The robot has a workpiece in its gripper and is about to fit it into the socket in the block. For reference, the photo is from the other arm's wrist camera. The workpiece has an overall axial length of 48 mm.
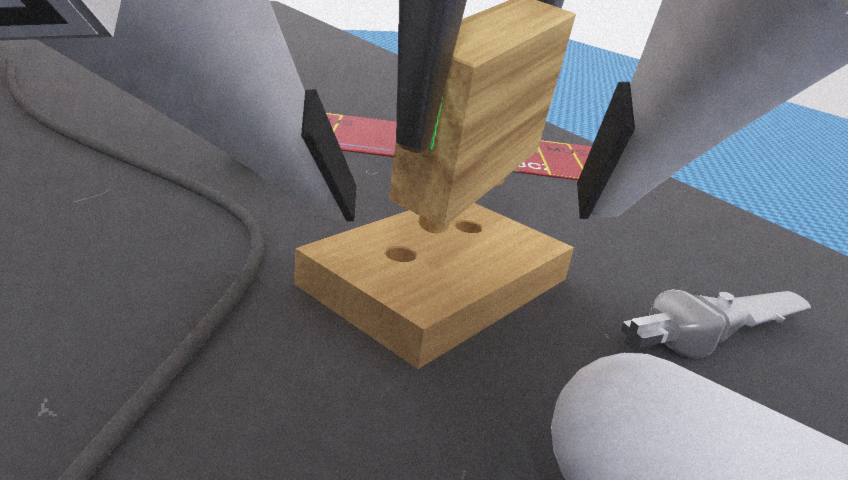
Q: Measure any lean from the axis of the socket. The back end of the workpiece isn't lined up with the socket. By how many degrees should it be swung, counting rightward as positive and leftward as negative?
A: -2°
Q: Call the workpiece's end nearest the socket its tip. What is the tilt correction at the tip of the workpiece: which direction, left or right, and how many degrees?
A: Right, 2°
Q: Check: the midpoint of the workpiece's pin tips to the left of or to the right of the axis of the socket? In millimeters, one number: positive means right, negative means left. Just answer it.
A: +5.7
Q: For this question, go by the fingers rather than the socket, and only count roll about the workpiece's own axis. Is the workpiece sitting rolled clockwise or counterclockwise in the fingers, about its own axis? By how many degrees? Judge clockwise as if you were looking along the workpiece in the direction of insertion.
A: clockwise, 6°
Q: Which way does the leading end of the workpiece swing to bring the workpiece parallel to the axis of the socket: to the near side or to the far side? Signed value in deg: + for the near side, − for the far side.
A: +12
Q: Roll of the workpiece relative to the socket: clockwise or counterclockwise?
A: counterclockwise
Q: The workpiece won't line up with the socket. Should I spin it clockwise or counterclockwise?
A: Spin it 9° clockwise.
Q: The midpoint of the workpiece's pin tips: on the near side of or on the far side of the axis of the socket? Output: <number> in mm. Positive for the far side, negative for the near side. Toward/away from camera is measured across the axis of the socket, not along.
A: -2.4
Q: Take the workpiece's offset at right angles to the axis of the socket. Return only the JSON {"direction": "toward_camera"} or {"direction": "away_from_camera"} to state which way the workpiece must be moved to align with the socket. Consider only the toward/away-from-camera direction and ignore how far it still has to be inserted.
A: {"direction": "away_from_camera"}
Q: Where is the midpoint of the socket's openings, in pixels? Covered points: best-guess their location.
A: (436, 239)
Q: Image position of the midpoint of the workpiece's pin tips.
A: (463, 200)
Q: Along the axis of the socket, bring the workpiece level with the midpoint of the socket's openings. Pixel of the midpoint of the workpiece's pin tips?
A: (456, 246)
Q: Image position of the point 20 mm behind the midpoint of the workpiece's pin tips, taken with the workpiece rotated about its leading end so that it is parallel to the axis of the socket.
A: (475, 128)
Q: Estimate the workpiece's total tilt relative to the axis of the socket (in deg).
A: 12°
